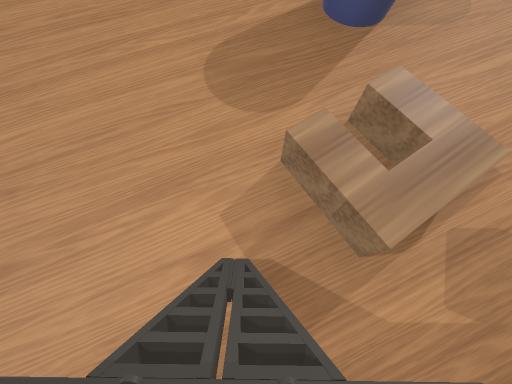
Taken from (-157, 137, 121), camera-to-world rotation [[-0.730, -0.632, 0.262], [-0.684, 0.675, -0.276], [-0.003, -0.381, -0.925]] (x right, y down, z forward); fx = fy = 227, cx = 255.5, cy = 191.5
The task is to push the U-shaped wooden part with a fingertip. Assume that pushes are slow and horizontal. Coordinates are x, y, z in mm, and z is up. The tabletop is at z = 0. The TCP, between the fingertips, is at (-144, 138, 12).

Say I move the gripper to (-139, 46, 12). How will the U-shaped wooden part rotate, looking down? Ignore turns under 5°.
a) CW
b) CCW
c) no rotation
a

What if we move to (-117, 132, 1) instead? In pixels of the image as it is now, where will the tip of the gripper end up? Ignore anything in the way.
(209, 222)

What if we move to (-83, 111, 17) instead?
(188, 145)
